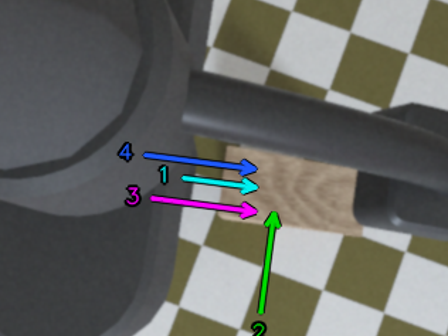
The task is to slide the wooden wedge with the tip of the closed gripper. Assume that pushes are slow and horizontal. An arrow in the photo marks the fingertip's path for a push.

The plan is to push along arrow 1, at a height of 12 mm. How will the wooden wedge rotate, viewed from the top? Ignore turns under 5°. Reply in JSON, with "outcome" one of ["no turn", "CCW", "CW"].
{"outcome": "no turn"}
